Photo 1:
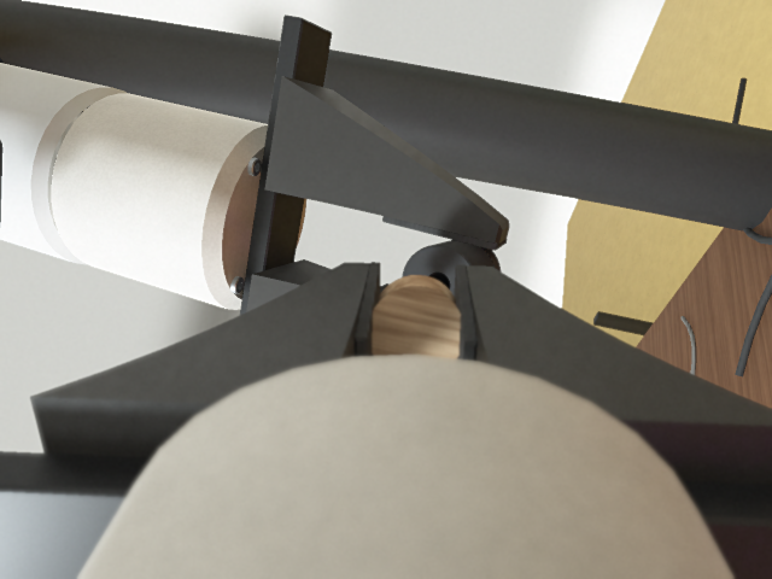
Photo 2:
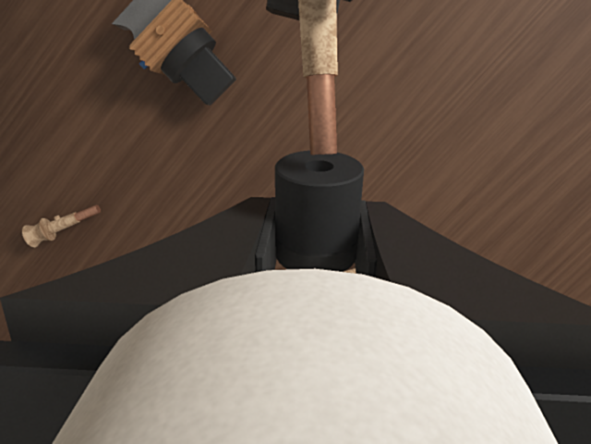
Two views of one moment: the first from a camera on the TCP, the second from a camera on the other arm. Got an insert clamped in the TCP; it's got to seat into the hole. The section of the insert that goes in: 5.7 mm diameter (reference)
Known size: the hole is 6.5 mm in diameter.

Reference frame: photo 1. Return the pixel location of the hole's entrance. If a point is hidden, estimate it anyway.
(437, 285)

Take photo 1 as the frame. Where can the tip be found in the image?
(417, 286)

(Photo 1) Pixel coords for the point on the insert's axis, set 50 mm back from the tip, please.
(416, 330)

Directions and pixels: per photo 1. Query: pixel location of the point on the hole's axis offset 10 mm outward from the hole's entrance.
(423, 291)

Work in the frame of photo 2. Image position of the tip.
(323, 154)

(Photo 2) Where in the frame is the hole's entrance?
(319, 165)

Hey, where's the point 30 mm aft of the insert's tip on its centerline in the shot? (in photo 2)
(317, 5)

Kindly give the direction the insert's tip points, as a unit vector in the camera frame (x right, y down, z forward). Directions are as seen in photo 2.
[0.05, 0.99, 0.15]

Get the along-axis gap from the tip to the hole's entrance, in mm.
4 mm

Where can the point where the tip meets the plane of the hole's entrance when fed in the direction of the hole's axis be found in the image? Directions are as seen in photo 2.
(322, 172)

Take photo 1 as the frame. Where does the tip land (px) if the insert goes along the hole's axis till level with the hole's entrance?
(423, 284)

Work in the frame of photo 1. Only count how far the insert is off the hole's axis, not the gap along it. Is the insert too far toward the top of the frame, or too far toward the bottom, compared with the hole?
Too far toward the top

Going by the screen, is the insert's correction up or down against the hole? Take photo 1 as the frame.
The correction is down on the screen.

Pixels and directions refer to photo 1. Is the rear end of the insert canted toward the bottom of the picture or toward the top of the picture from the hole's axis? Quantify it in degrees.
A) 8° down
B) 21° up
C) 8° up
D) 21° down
A

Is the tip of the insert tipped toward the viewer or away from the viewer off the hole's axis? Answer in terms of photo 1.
Away

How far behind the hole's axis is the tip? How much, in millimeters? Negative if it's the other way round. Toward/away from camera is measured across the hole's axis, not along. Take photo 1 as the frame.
3

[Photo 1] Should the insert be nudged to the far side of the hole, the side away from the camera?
No
